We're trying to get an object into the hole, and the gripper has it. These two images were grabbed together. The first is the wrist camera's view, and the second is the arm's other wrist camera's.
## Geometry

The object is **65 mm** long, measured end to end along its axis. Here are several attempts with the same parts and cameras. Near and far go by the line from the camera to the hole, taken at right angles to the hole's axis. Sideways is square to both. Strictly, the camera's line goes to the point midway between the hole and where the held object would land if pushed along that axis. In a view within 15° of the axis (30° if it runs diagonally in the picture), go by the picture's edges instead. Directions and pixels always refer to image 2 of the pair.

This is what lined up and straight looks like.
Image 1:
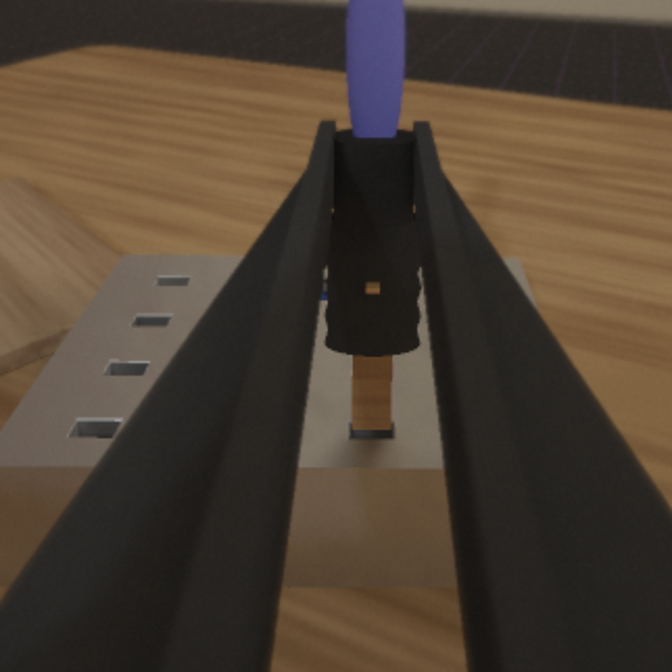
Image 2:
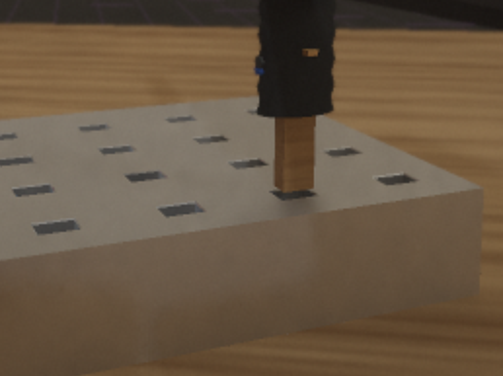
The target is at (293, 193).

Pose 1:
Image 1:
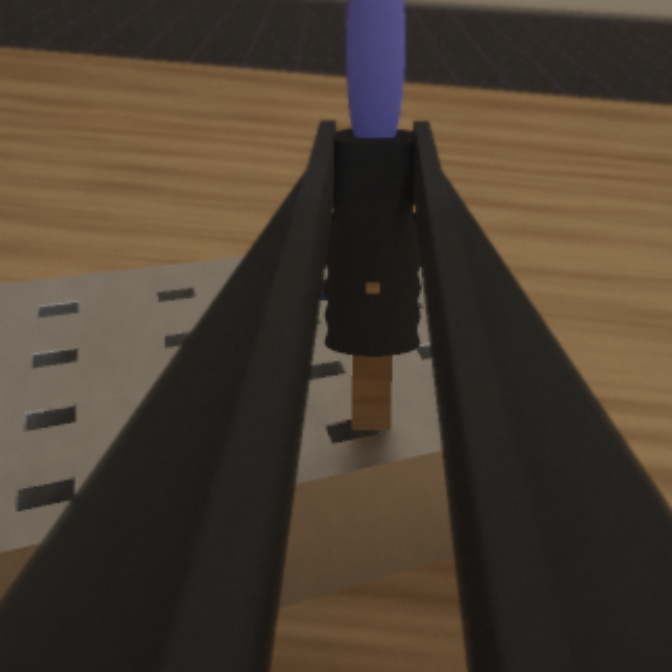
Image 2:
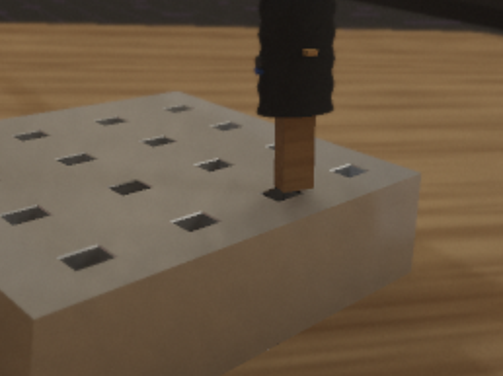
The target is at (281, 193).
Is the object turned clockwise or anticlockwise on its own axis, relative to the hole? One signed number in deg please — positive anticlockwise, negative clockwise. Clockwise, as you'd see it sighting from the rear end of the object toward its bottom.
-21

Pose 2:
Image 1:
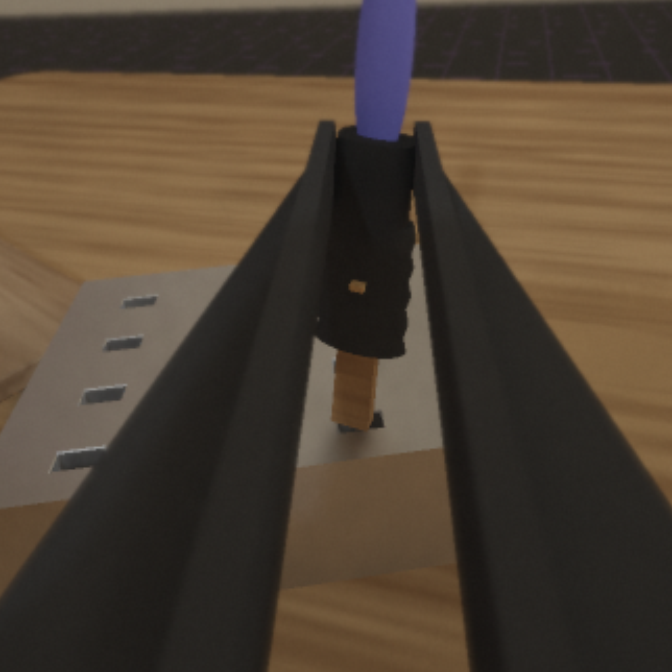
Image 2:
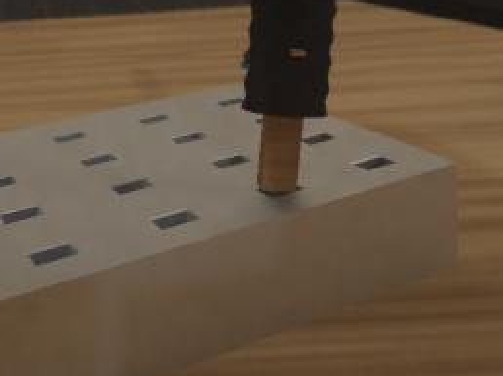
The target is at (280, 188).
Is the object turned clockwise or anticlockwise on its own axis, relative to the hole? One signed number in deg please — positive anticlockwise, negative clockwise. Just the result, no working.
-22

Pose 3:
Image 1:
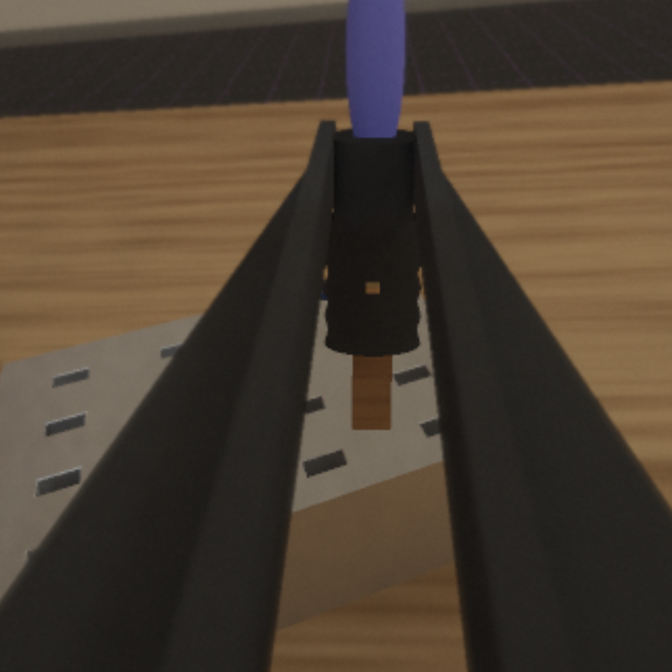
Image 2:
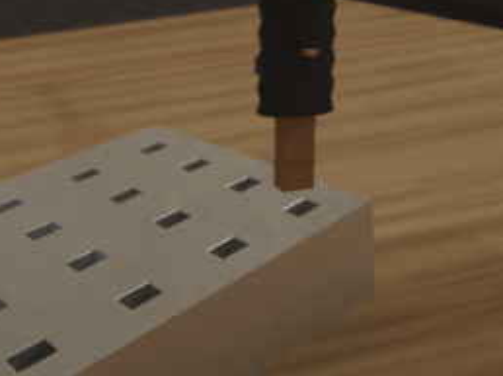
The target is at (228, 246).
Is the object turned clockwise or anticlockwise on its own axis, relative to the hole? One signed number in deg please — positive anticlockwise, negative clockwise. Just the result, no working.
-18

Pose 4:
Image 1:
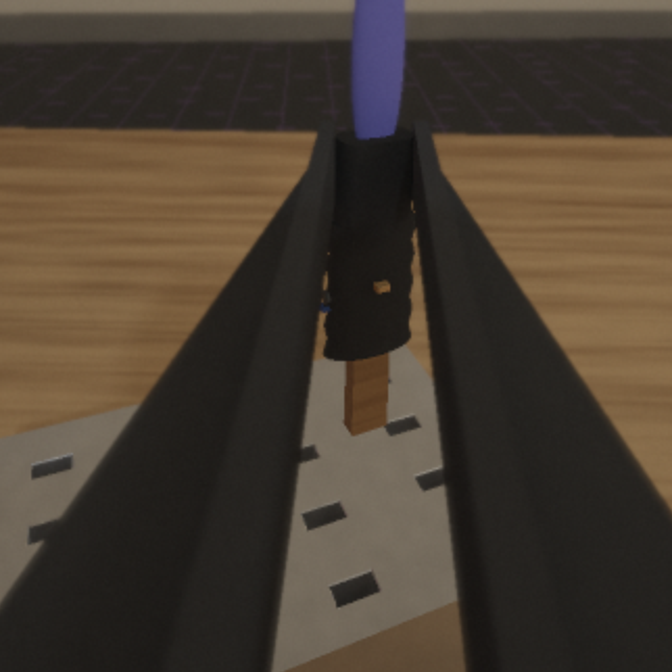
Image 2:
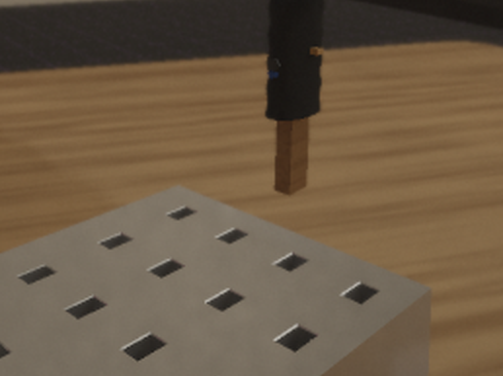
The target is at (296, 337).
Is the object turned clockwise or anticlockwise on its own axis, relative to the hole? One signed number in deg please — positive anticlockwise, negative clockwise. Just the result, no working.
5

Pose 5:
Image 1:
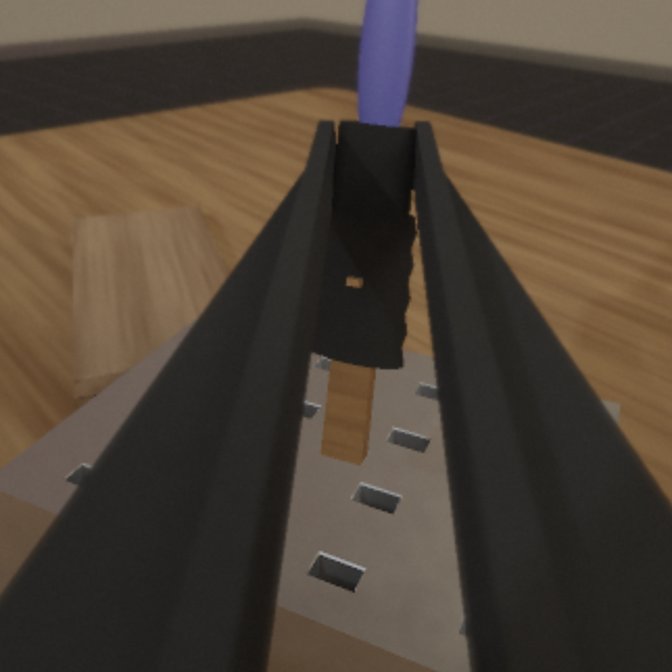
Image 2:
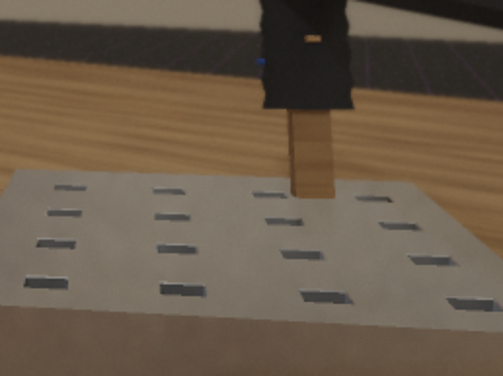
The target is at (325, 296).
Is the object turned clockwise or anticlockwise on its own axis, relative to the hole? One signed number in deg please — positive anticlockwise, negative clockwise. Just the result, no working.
4
